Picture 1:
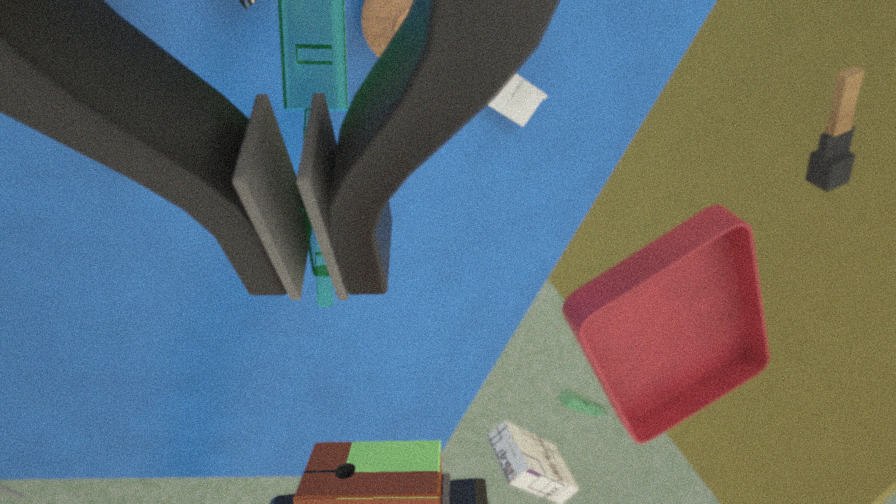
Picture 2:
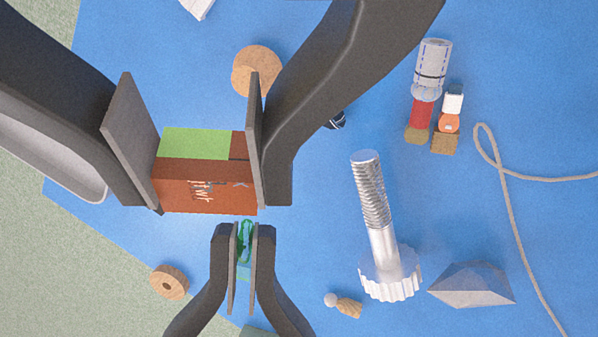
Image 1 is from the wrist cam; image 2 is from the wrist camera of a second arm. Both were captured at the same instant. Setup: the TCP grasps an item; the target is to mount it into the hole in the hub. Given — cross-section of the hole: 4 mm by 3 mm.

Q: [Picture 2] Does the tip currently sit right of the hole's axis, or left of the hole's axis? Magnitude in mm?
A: Right, 3 mm

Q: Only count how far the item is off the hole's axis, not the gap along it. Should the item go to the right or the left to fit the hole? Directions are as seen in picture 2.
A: It should go to the left.
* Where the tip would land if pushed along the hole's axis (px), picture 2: (242, 175)
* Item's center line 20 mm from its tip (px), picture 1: (320, 187)
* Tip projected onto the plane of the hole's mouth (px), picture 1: (338, 449)
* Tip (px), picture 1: (325, 303)
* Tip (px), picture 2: (245, 222)
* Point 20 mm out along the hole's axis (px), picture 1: (336, 367)
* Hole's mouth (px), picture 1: (345, 470)

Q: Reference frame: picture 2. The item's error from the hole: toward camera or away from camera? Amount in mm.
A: Away from camera, 6 mm.

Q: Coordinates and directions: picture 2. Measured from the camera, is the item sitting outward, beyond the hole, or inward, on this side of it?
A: Outward
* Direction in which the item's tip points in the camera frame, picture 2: [0.11, -0.52, -0.85]

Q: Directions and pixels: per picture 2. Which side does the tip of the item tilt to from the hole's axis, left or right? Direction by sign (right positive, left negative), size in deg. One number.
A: 1
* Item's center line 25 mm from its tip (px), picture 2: (246, 247)

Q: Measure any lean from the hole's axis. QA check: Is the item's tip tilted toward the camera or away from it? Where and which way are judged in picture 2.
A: The tip is tilted 4° toward the camera.

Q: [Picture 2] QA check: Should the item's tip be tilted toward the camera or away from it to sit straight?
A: The tip should be tilted 4° away from the camera.
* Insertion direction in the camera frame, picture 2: [0.09, -0.58, -0.81]

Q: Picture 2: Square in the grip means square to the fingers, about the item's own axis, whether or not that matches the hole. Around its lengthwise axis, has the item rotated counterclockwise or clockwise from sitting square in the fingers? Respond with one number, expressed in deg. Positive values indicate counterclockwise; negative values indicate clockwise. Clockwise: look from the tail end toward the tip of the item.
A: 12
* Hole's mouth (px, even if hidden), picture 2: (231, 193)
